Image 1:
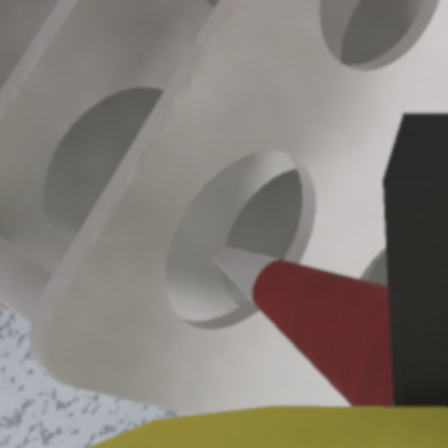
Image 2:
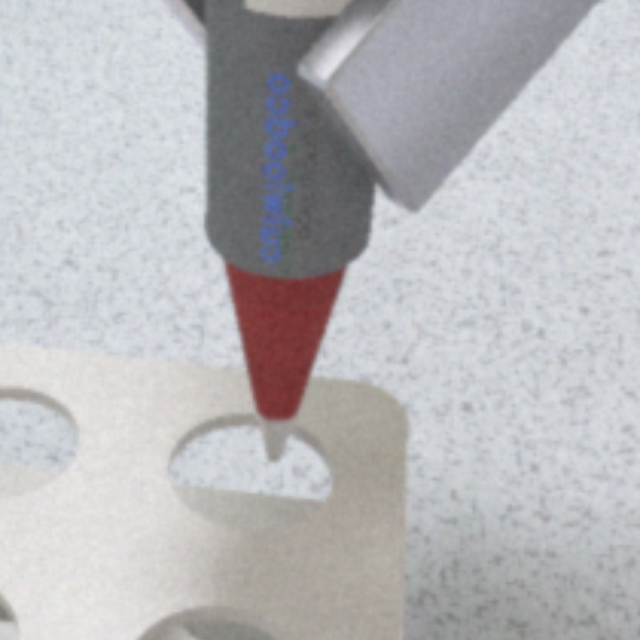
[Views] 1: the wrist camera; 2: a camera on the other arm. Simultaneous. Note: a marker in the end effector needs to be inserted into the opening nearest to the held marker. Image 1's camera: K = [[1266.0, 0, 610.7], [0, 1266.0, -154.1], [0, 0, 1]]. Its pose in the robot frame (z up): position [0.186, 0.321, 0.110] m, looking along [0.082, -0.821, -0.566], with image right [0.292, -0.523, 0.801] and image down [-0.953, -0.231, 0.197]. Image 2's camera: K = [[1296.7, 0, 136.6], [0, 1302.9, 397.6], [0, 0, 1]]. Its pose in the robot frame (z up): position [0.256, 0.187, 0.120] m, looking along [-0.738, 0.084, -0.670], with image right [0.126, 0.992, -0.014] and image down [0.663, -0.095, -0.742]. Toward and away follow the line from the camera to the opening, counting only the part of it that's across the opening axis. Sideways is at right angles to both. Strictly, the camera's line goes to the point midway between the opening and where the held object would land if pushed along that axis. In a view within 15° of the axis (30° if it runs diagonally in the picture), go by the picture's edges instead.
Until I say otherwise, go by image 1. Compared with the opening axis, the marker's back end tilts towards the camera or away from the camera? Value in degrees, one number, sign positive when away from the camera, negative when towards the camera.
1

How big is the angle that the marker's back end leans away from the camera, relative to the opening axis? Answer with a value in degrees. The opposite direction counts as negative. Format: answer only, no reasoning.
1

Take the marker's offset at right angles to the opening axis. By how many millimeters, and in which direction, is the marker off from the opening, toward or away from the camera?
2.5 mm toward the camera

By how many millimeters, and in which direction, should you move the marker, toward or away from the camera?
2.5 mm away from the camera
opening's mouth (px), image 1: (245, 239)
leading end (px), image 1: (219, 253)
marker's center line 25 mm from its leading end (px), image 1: (378, 345)
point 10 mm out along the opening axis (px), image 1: (303, 273)
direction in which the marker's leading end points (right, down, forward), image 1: [-0.81, -0.19, 0.55]
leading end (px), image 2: (274, 457)
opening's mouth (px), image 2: (250, 469)
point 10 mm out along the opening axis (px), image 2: (254, 410)
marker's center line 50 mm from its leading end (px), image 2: (294, 105)
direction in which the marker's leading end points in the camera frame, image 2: [0.03, 0.73, 0.68]
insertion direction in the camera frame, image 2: [0.01, 0.74, 0.67]
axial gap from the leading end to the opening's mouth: 0.2 mm
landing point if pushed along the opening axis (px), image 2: (273, 458)
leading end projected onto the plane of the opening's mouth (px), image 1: (218, 253)

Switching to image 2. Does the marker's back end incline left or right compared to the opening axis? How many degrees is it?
left, 1°

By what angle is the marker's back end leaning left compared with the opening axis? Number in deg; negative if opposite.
1
